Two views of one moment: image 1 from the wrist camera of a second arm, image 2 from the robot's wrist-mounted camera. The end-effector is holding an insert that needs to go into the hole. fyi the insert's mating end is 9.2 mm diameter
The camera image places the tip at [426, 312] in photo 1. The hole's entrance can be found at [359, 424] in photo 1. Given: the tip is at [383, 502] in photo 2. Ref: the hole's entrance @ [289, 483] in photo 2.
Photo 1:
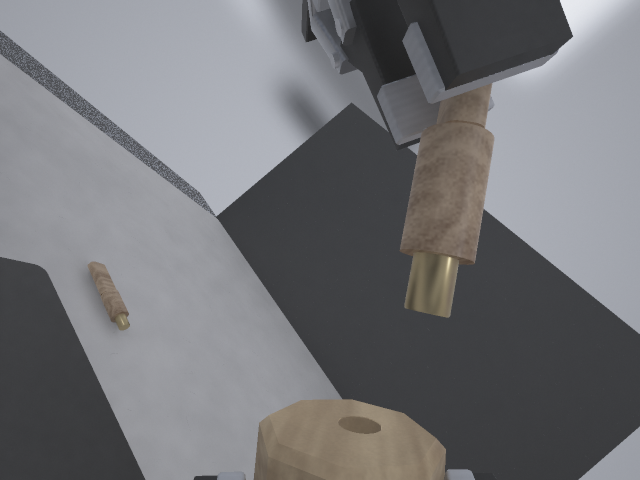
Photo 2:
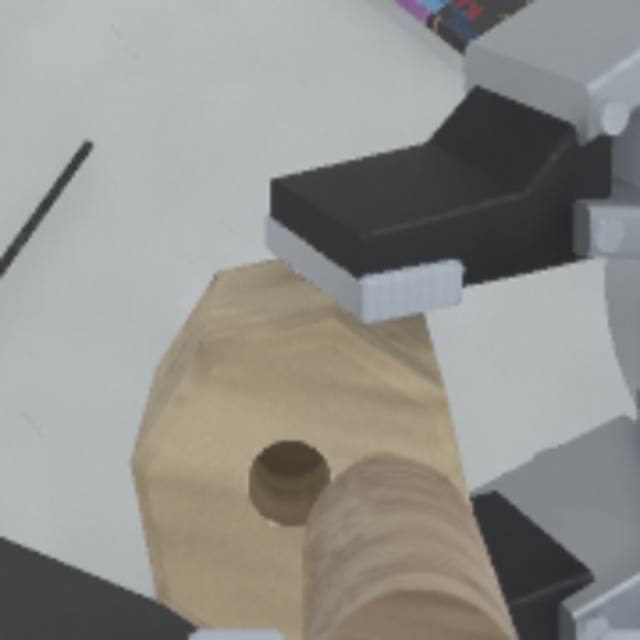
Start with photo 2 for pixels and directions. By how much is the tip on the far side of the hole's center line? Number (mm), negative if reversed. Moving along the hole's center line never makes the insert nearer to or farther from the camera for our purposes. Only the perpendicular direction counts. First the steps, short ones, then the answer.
Photo 2: tip at [383, 502], hole at [289, 483]
Photo 1: tip at [426, 312], hole at [359, 424]
Let g be the gap along the axis, d the offset away from photo 2's camera, and s the offset to the right in photo 2
s ≈ 9.4 mm
In photo 2 it looks 1.4 mm out along the axis: 0.42 g + 0.9 d - 0.06 s = 1.4
In photo 1 it looks 22.1 mm out along the axis: 0.94 g - 0.09 d - 0.33 s = 22.1
Solving: g = 25.9 mm, d = -9.9 mm
Final answer: -9.9
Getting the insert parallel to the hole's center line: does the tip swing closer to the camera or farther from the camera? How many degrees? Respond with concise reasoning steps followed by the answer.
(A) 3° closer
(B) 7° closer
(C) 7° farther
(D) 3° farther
If it were straight, the insert would be seen about 26° from end-on
It's seen about 19° from end-on
Its back end leans 26 - 19 = 7° closer to the camera, so its tip points farther from the camera
Final answer: B
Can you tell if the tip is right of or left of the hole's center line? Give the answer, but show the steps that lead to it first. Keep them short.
Tip at [383, 502], hole at [289, 483]
Gap along the axis ≈ 25.9 mm
Pushed straight in, it lands at [367, 388]
Its miss has a component of 83.4 px right
Scale that way ≈ 8.88 px/mm
Offset = 83.4 / 8.88 = 9.4 mm
Final answer: Right
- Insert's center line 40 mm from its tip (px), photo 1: [457, 130]
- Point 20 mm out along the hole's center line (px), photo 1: [365, 331]
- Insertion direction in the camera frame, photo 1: [-0.08, 0.99, -0.11]
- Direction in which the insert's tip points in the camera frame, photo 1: [-0.21, 0.97, -0.12]
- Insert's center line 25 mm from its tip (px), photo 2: [404, 625]
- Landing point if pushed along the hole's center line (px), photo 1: [419, 445]
